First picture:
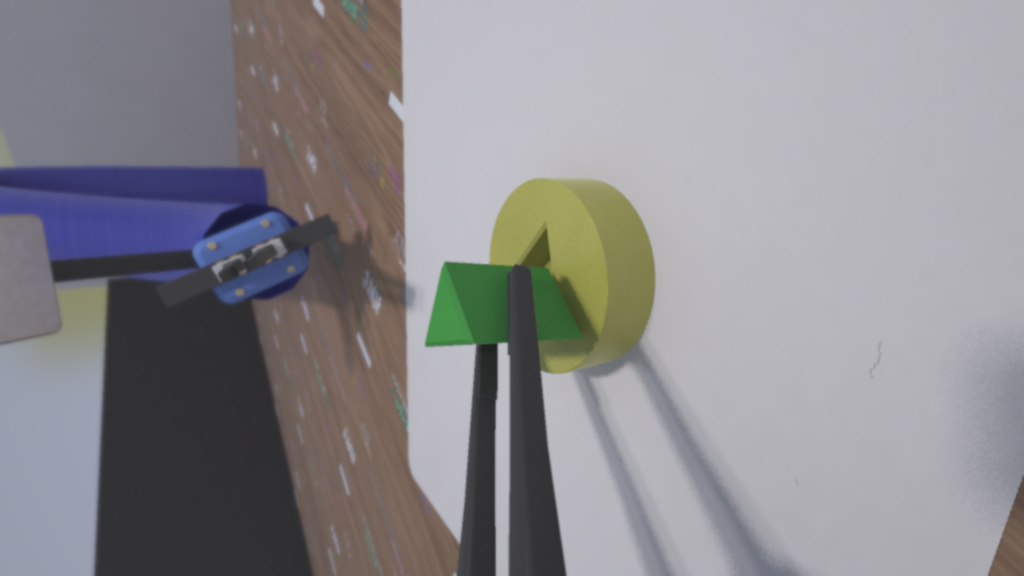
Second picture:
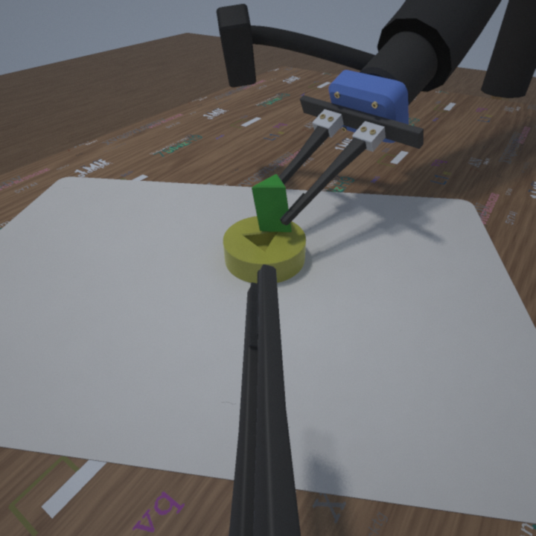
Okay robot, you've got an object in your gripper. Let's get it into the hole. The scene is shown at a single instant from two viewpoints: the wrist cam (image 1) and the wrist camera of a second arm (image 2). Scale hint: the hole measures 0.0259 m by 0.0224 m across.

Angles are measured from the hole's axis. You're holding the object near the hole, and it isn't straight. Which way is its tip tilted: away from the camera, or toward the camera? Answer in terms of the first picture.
away

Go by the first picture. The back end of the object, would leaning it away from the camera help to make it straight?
Yes

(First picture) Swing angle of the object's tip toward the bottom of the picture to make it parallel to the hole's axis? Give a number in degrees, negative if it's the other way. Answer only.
-7

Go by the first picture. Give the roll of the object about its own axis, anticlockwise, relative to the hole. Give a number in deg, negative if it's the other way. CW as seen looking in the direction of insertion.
34

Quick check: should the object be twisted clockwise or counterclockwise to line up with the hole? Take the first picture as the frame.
clockwise

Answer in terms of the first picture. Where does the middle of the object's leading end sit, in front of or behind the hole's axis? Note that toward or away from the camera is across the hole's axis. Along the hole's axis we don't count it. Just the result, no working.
in front

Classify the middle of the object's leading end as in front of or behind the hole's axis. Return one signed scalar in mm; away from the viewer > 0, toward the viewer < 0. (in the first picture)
-9
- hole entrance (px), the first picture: (535, 270)
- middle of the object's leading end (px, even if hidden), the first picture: (554, 315)
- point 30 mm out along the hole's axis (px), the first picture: (450, 280)
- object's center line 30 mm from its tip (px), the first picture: (469, 316)
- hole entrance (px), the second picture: (261, 238)
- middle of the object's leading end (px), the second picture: (278, 227)
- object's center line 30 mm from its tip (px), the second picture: (272, 191)
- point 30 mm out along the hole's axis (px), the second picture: (260, 203)
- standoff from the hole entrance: 2 mm
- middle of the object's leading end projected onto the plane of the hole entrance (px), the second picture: (278, 229)
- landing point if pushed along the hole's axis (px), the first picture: (559, 314)

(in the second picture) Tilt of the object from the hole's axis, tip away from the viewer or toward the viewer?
toward
